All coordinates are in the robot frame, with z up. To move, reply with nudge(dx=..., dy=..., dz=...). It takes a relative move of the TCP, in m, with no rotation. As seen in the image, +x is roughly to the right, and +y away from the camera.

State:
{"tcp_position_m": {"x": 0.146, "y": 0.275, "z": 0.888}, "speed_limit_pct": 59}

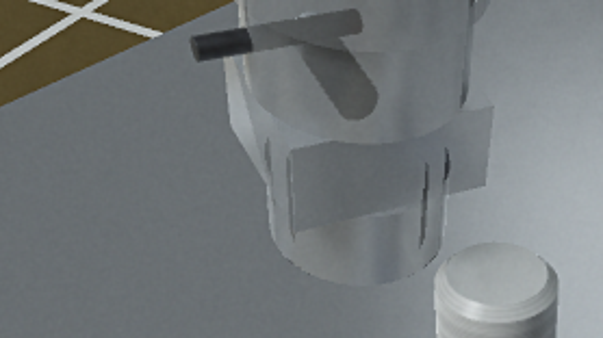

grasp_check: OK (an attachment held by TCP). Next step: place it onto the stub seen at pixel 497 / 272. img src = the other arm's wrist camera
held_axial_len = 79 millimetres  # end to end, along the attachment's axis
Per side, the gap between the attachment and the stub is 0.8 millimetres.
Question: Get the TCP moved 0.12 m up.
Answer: nudge(dx=0.000, dy=0.000, dz=0.120)

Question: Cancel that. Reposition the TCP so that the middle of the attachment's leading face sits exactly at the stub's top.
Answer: nudge(dx=0.024, dy=-0.009, dz=-0.002)
